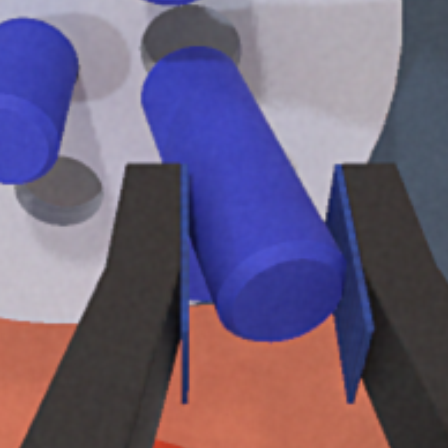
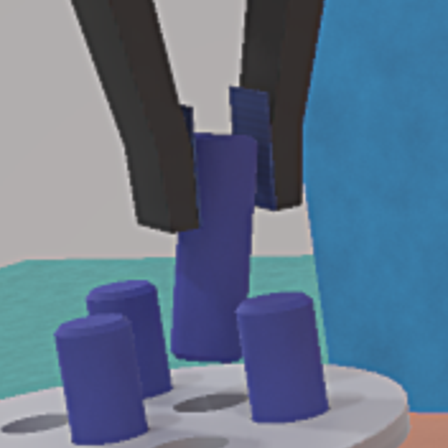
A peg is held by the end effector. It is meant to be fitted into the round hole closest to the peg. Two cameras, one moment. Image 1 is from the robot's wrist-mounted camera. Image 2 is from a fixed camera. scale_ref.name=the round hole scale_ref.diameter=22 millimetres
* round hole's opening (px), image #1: (190, 51)
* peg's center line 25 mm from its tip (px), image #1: (220, 156)
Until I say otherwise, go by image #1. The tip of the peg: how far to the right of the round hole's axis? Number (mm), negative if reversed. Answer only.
-0.1
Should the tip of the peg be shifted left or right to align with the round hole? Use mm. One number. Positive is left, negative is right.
-0.1
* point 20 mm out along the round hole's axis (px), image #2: (200, 334)
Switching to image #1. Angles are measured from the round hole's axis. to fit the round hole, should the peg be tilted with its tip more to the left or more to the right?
right
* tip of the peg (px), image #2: (206, 360)
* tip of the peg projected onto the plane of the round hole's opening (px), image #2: (213, 403)
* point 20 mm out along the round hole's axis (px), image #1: (189, 99)
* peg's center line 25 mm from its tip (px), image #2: (212, 272)
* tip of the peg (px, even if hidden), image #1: (189, 87)
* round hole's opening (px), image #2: (210, 402)
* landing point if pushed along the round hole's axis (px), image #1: (190, 58)
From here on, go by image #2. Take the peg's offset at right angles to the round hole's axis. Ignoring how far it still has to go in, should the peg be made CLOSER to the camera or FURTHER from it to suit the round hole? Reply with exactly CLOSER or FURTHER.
FURTHER
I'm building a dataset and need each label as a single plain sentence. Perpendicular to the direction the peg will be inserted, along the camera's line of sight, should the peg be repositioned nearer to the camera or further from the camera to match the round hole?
It should be repositioned further from the camera.
